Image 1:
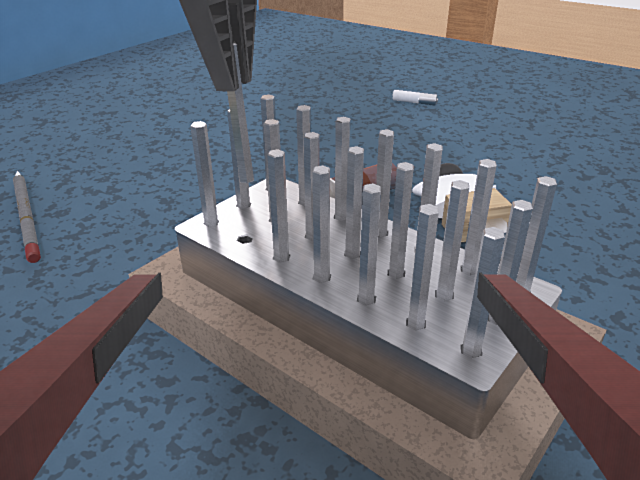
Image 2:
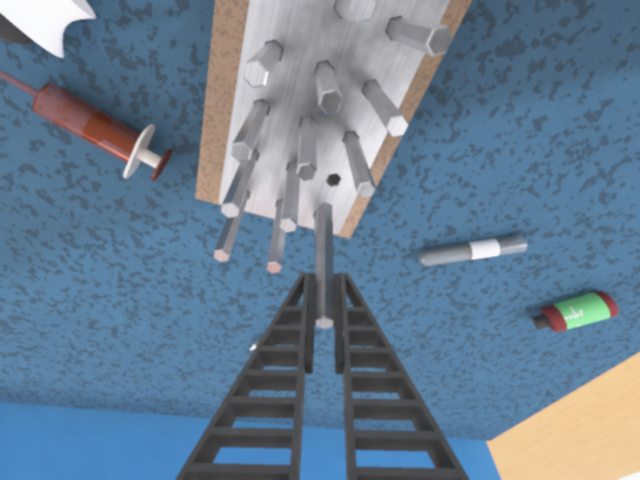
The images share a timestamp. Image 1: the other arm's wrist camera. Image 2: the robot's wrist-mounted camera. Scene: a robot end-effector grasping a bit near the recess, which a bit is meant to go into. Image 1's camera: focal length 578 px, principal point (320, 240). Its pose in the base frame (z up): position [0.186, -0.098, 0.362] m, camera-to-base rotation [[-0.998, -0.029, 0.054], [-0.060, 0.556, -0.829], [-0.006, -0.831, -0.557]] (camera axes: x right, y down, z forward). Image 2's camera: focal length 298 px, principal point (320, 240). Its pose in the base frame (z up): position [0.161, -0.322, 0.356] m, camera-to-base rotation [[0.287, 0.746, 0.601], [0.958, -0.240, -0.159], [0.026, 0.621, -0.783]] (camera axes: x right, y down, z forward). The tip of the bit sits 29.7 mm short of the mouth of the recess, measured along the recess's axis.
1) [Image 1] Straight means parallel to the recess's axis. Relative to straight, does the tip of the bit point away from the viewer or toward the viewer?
toward
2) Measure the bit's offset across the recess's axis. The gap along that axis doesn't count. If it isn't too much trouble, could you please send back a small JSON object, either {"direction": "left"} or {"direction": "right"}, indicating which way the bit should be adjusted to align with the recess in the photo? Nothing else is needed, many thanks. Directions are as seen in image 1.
{"direction": "left"}
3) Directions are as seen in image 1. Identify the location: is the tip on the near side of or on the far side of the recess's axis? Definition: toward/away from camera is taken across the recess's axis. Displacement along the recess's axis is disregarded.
Far side
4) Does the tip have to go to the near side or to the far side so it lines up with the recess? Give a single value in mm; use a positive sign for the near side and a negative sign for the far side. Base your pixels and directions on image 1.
4.9
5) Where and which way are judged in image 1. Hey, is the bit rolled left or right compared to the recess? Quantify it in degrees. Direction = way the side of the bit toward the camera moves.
Right, 19°
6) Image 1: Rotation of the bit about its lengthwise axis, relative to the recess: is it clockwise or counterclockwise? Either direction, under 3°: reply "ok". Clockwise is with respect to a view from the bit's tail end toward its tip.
Counterclockwise
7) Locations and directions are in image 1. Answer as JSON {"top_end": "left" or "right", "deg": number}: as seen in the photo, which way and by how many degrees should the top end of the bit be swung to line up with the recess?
{"top_end": "right", "deg": 3}
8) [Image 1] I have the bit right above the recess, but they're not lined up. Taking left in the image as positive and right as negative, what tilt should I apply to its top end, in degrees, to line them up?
-3°
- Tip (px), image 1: (246, 180)
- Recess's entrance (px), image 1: (244, 239)
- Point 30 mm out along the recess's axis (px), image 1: (239, 185)
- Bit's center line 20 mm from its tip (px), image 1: (241, 140)
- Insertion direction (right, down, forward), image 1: [0.01, 0.83, 0.56]
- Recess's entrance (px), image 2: (334, 180)
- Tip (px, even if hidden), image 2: (325, 207)
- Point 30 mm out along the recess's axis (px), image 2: (337, 209)
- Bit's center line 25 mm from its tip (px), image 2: (325, 243)
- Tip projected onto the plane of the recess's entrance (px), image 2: (323, 179)
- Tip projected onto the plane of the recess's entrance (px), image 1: (251, 233)
